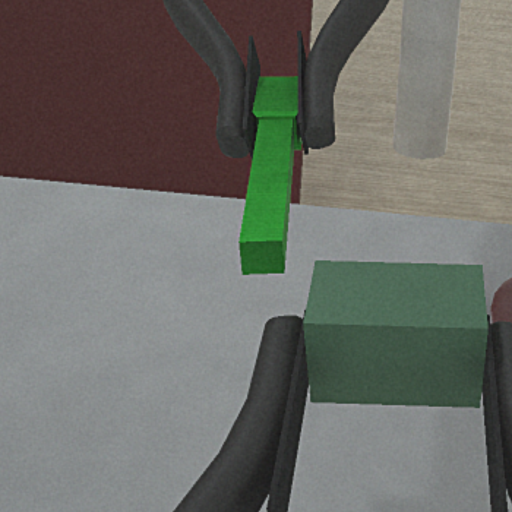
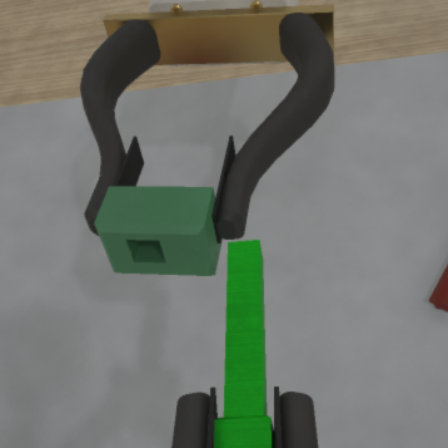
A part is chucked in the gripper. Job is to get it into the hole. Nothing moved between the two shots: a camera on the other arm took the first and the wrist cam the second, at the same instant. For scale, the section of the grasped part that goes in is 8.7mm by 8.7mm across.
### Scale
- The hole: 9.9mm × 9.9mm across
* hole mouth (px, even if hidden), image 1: [410, 291]
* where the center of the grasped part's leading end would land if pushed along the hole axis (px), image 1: [258, 268]
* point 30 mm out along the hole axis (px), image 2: [119, 339]
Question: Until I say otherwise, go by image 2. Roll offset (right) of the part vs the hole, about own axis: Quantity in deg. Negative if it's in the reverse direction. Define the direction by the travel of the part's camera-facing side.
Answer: -1.3
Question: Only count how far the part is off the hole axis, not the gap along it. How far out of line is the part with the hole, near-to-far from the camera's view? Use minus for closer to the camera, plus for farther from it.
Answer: -14.4 mm
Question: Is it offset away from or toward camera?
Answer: Toward
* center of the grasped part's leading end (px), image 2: [245, 250]
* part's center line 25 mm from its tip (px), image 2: [245, 330]
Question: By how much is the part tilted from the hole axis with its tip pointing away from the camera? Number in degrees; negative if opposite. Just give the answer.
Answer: -0.4
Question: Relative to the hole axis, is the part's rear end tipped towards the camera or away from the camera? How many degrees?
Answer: away, 0.4°
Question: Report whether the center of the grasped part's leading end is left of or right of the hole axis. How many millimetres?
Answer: right, 27.2 mm
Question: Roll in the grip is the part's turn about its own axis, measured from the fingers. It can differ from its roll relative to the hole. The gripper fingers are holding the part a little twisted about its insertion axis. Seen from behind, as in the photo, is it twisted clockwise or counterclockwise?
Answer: Counterclockwise
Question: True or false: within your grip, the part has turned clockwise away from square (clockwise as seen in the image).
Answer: False
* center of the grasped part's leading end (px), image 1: [262, 257]
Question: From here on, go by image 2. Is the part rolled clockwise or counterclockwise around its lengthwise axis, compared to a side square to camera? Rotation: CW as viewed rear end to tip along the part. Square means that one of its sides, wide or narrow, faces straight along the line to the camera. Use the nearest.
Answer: counterclockwise
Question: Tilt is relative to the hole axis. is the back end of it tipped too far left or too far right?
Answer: right
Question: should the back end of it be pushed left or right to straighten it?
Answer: left
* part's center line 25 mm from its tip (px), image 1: [270, 186]
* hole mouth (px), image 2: [146, 251]
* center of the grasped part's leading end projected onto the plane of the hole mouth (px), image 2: [247, 242]
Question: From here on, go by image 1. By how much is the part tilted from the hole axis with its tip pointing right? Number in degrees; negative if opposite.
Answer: 6.4
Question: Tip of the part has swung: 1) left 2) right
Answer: 2
